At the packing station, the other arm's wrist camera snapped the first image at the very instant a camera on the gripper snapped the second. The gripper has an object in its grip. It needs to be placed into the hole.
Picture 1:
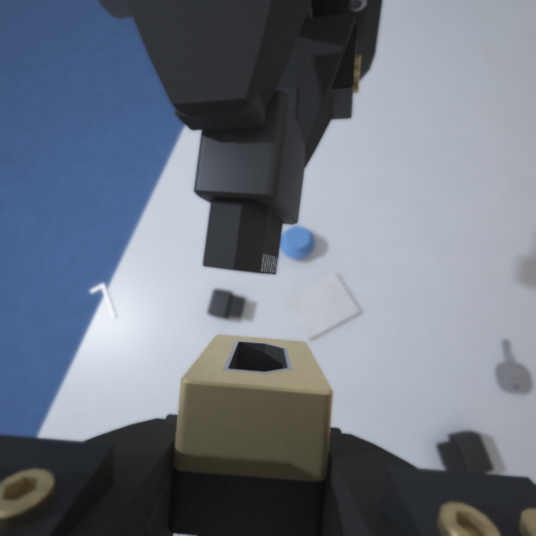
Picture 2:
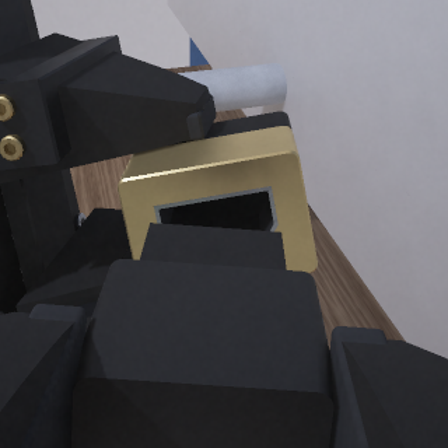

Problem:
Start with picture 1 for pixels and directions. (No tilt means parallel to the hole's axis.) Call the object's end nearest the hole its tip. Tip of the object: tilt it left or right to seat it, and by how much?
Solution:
Right by 2.4°

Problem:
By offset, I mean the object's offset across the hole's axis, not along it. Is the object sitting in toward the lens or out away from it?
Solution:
out

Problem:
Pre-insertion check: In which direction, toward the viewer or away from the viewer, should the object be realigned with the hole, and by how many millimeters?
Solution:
Toward the viewer, 0.9 mm

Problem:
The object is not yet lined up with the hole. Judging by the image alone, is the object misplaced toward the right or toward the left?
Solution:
Toward the left
